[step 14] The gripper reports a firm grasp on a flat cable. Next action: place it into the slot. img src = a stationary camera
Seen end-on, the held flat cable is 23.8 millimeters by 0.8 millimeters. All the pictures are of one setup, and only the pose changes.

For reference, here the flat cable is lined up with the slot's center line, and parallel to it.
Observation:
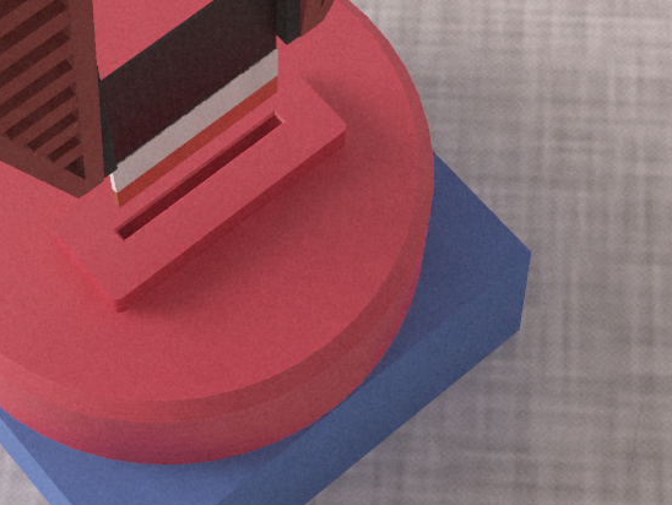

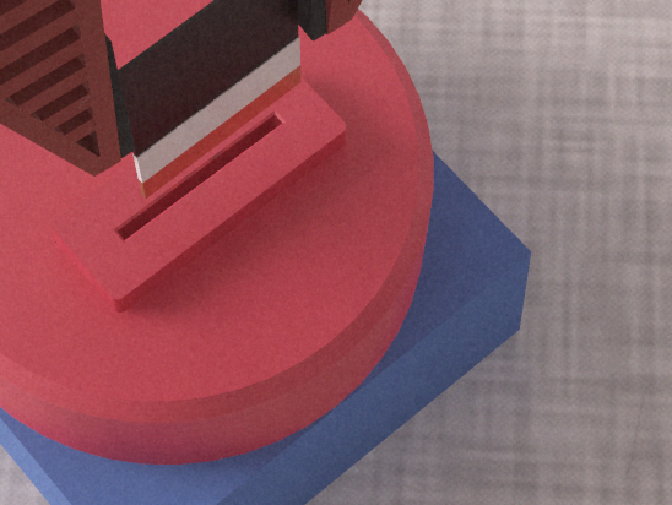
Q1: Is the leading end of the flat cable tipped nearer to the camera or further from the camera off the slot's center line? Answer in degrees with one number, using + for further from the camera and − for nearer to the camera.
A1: -1

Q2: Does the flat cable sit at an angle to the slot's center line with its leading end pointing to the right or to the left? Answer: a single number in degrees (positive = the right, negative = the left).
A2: +1

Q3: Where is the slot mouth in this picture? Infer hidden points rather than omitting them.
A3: [200, 175]

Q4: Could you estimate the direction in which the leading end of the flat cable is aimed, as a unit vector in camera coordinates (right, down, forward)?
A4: [0.03, 0.40, 0.91]

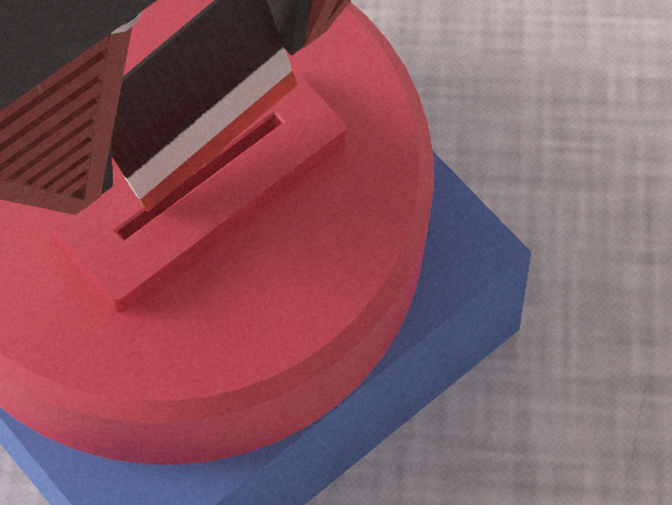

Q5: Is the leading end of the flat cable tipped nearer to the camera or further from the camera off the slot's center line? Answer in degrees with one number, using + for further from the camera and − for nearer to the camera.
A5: +2

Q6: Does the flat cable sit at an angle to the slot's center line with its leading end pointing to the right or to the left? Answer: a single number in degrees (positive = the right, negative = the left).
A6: +10

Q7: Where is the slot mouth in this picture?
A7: [200, 175]

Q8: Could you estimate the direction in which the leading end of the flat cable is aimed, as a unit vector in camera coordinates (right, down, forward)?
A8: [0.16, 0.33, 0.93]

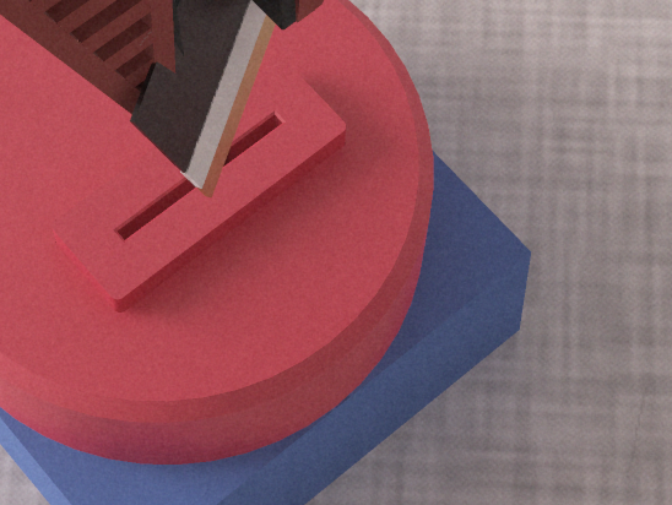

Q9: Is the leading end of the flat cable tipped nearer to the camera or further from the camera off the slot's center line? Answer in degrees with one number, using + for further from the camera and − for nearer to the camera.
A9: +9

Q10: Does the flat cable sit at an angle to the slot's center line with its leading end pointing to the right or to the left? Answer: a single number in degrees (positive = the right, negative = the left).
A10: +14

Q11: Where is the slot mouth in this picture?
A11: [200, 175]

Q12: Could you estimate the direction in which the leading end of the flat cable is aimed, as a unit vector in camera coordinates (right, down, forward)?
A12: [0.22, 0.21, 0.95]

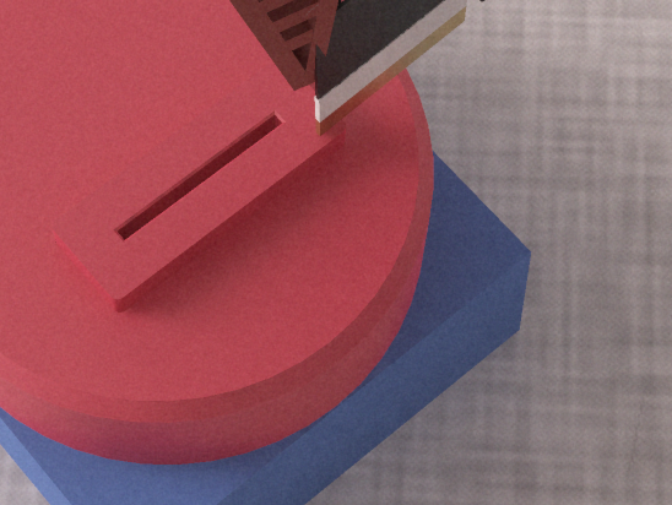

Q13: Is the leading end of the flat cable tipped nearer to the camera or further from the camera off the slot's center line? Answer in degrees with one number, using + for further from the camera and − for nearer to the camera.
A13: +3

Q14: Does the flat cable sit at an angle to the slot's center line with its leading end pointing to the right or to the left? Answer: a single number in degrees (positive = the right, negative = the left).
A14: +2

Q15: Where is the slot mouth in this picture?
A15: [200, 175]

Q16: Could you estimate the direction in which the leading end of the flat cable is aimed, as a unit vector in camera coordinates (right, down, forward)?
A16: [0.03, 0.33, 0.94]
